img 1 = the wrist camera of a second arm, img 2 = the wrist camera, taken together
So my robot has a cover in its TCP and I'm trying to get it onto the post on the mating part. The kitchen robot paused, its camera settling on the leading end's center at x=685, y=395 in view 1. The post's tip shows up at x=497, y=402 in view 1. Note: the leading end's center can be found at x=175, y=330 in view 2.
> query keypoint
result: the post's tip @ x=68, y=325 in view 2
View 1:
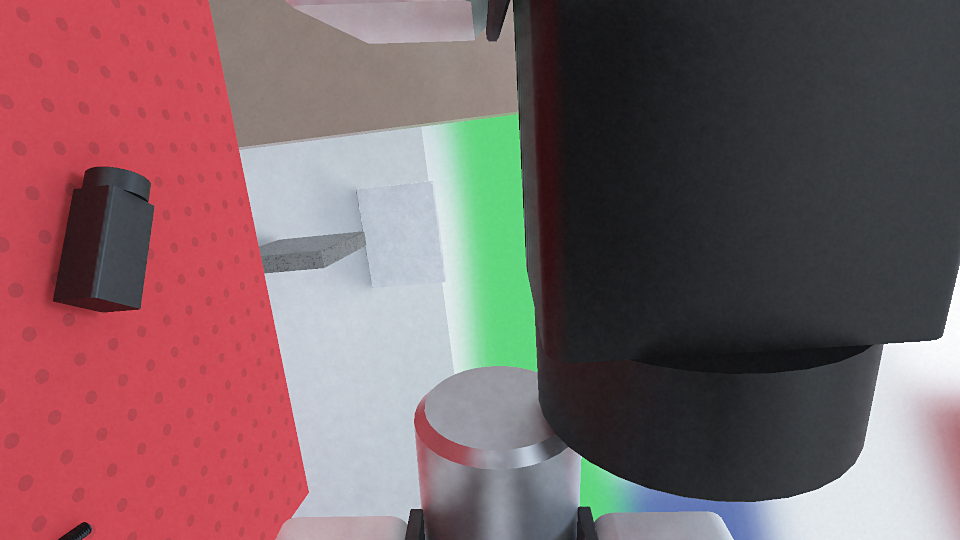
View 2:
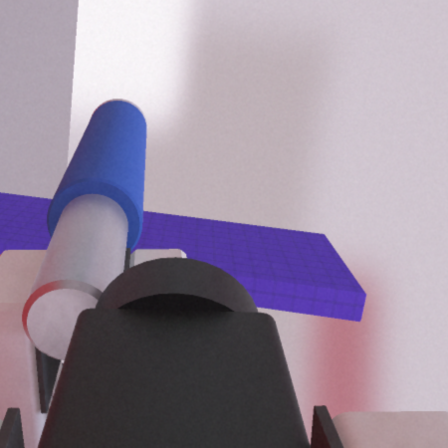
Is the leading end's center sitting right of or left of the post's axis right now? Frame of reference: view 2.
Right
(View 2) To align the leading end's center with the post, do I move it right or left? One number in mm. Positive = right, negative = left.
-16.5
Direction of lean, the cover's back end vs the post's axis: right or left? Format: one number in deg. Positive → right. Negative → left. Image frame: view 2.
-3
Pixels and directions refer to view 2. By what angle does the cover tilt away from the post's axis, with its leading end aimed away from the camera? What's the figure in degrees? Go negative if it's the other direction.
-1
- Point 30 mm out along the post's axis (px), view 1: x=490, y=41
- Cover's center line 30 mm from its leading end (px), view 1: x=708, y=22
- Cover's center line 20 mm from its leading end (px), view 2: x=174, y=433
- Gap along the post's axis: 0.8 mm
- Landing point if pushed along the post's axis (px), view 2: x=175, y=327
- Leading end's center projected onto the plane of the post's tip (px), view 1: x=684, y=402
